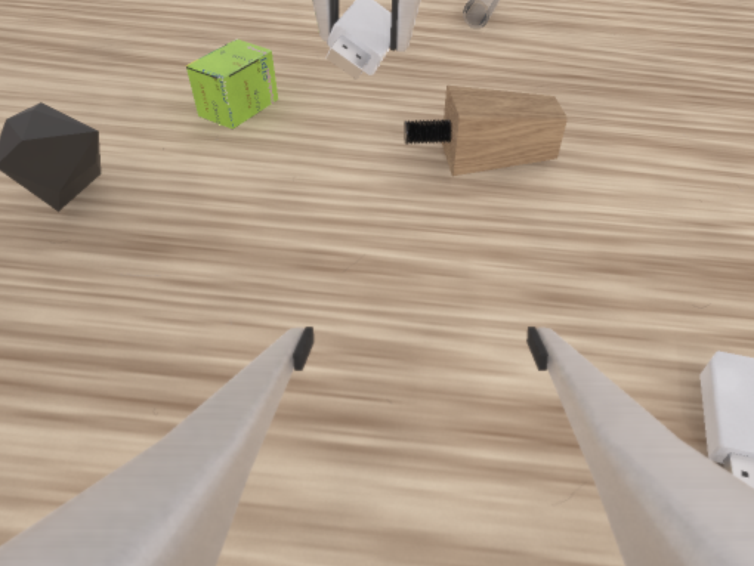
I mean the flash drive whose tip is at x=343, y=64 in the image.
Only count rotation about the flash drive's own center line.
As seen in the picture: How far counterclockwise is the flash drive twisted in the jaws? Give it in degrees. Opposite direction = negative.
-28.0
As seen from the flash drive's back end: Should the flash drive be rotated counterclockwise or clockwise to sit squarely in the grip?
Clockwise
